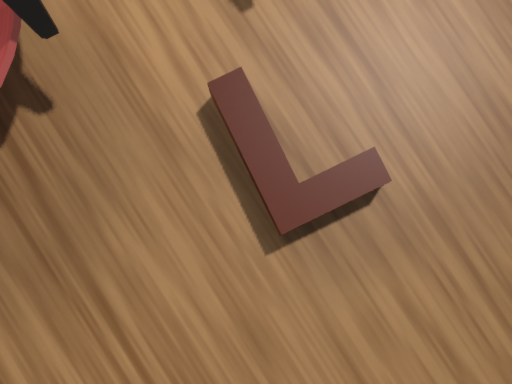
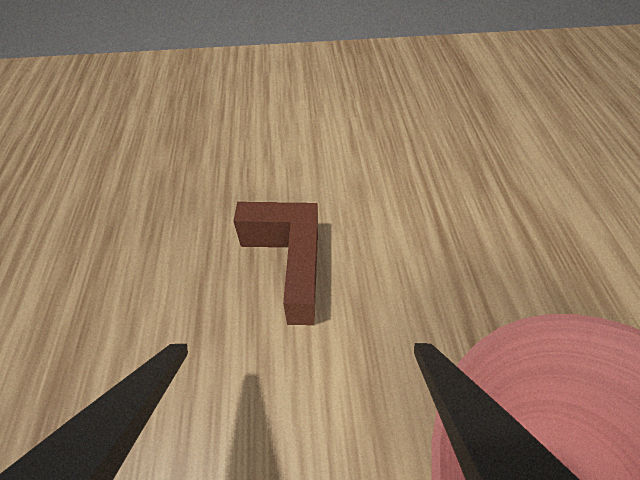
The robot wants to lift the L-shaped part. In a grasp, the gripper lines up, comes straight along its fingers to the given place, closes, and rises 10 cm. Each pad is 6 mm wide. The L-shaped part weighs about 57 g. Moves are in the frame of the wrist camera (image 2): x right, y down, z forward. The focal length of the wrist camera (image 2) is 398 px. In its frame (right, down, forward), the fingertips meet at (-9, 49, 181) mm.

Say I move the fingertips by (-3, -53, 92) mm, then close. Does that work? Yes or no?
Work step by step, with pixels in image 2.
Open fingertips: (228, 234) and (378, 234)
Their height above the table: 22 mm
Way in: clear.
The fingers overlap it by 16 mm from their tips.
Width at the pads: 17 mm
Once gripped, the pads press on it head-on.
Weight: about 57 g
Center of mass: (290, 248)
The pads can hold that.
Answer: Yes
